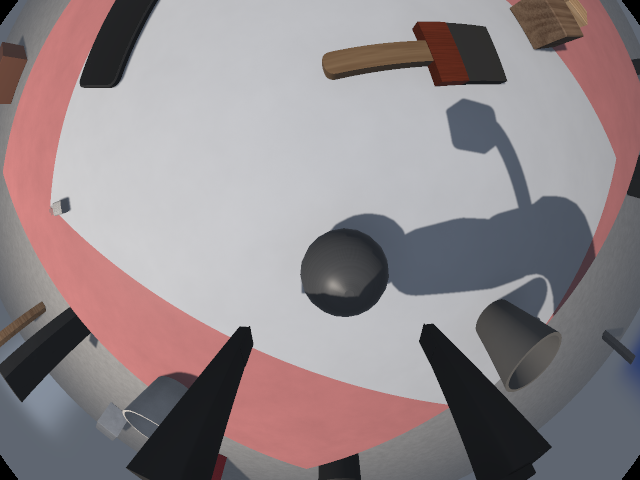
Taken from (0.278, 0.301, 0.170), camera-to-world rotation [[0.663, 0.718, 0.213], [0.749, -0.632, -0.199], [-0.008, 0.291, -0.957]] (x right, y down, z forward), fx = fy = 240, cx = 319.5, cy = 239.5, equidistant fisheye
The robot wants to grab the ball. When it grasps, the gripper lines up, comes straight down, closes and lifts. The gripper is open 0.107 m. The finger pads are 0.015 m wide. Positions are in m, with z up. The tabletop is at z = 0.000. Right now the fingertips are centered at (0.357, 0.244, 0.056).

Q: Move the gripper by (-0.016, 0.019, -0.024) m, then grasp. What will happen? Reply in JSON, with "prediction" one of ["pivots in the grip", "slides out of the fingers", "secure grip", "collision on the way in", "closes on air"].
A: {"prediction": "secure grip"}

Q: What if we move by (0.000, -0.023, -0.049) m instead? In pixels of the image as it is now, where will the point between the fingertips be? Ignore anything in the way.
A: (313, 313)

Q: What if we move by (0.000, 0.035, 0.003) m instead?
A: (386, 308)

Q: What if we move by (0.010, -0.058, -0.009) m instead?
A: (285, 373)

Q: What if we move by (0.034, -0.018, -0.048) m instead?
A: (343, 334)

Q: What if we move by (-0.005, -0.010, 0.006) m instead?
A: (320, 347)

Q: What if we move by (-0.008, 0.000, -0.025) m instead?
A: (328, 307)

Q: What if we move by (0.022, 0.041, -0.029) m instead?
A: (399, 296)
